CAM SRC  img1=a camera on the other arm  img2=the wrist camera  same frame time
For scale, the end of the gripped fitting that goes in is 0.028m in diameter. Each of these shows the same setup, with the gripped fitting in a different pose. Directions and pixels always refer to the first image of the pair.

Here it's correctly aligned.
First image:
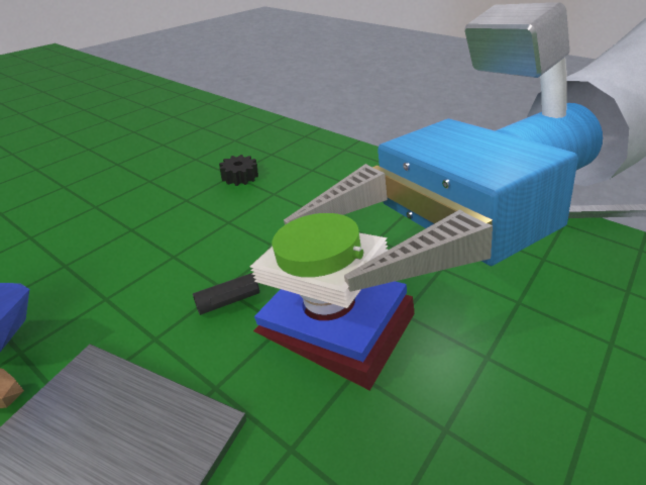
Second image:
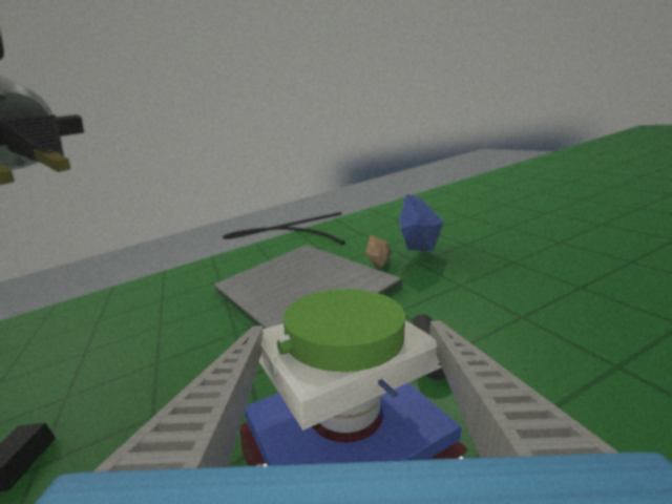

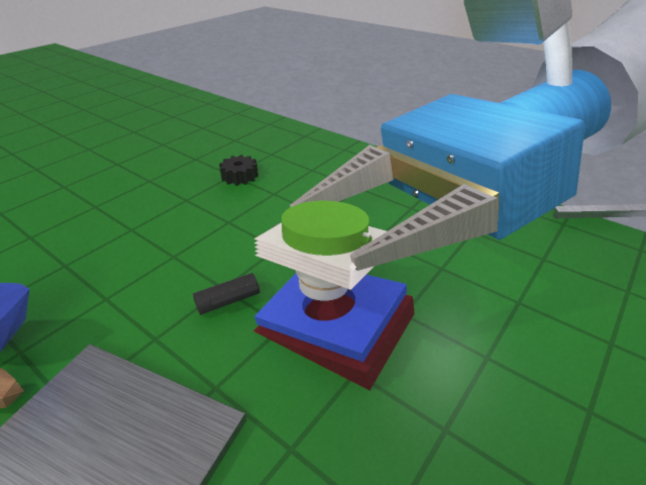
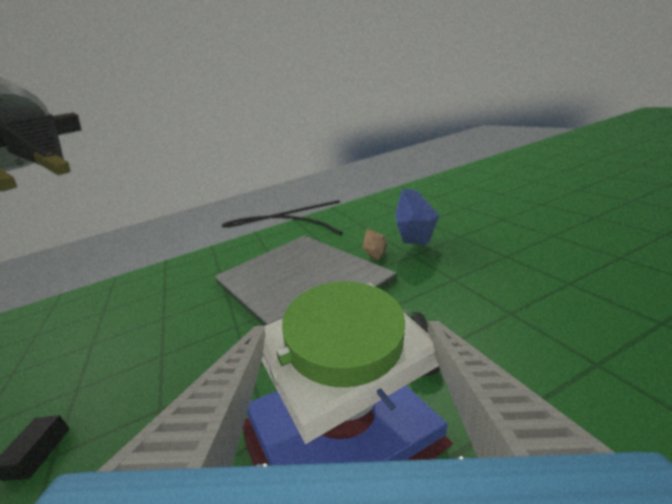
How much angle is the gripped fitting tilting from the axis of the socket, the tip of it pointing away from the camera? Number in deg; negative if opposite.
-4
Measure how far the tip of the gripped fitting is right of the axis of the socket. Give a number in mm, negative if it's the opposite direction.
-1.0

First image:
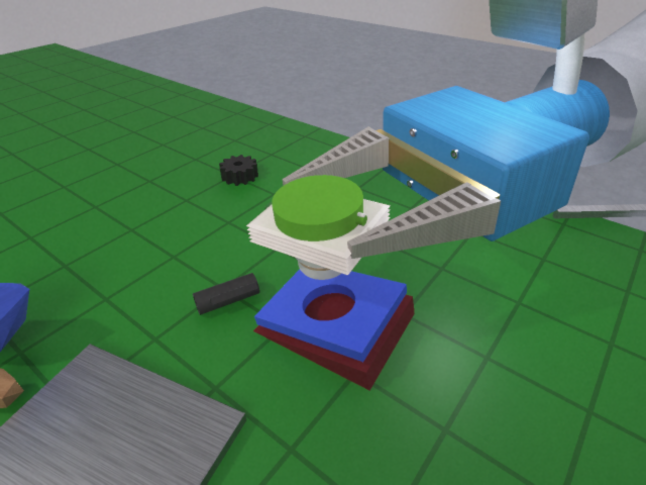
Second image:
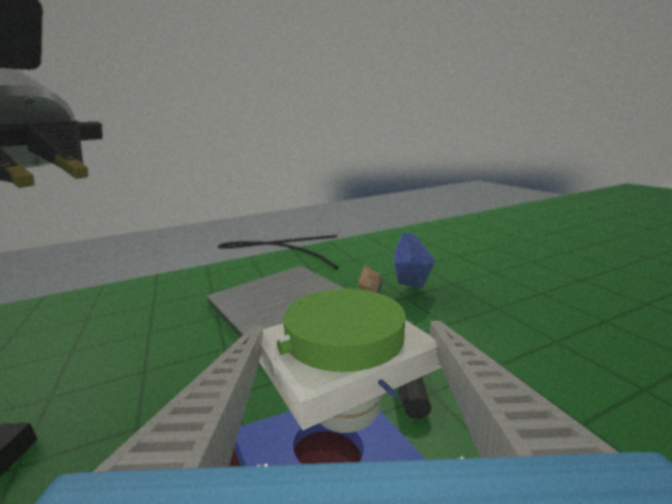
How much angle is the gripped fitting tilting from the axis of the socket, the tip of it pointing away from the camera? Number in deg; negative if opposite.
6
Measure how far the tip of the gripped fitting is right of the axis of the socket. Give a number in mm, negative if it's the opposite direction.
1.5

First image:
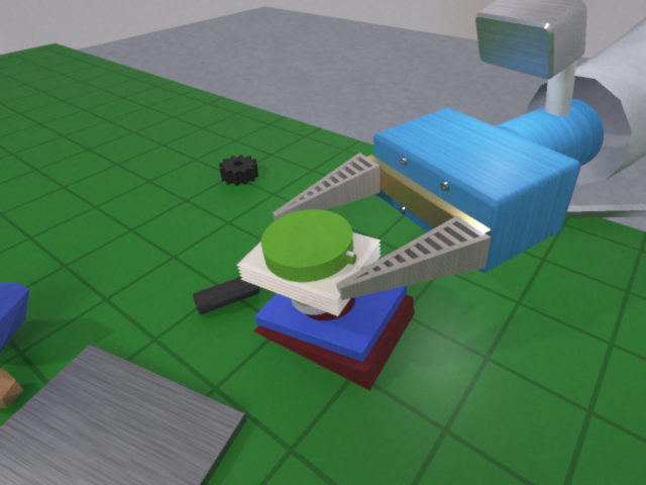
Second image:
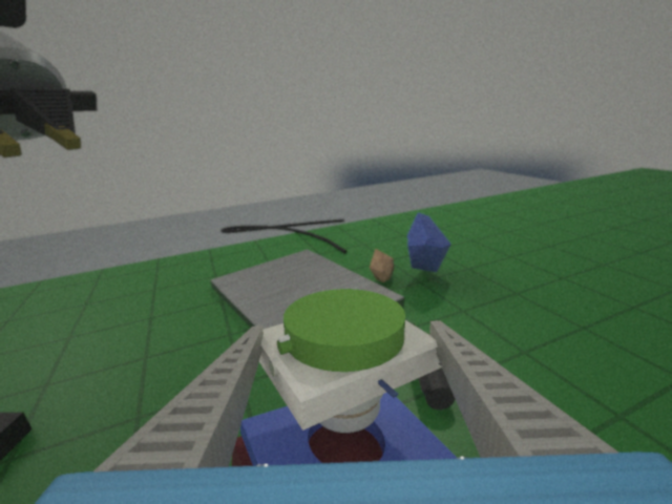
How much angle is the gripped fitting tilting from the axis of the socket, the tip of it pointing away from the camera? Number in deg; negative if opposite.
6
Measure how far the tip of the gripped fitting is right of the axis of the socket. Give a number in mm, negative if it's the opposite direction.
-6.3

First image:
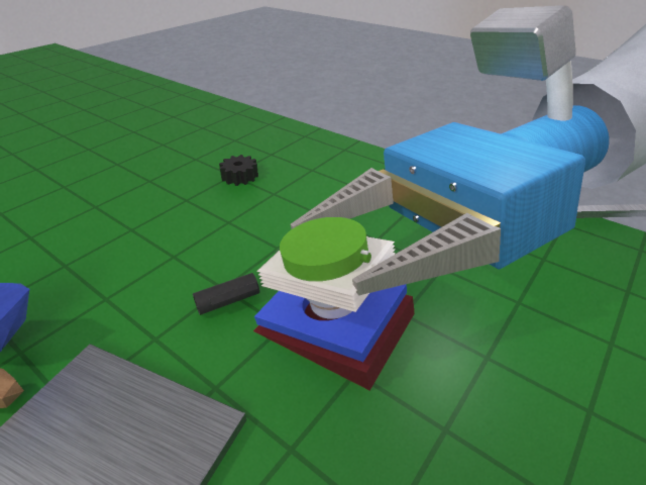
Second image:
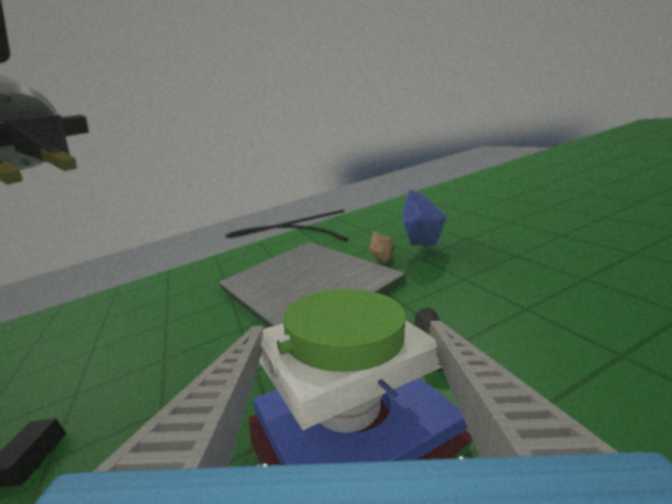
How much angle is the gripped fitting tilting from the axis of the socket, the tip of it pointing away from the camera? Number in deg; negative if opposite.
-1
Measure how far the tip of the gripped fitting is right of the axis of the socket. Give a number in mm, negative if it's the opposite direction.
3.6

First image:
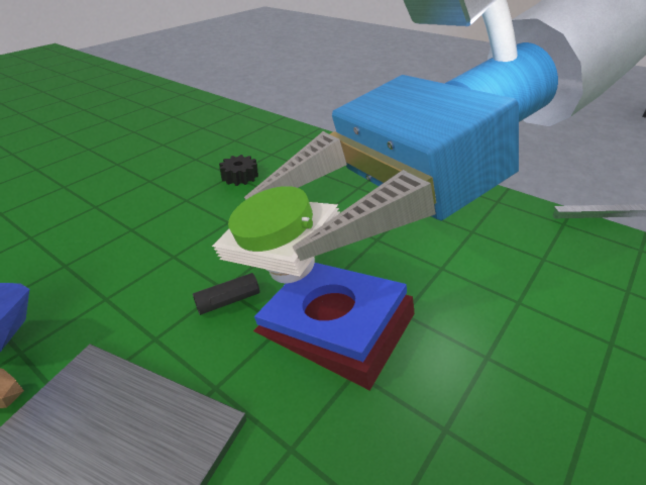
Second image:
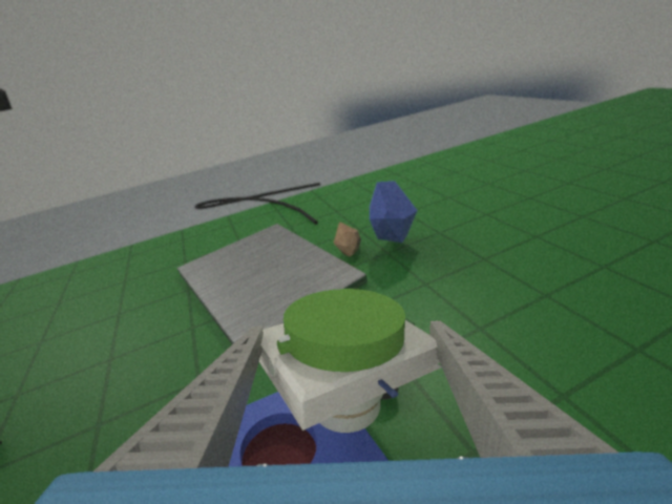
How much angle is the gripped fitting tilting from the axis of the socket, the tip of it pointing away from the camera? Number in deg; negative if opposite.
4
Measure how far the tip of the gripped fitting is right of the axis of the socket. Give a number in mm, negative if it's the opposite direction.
-15.9
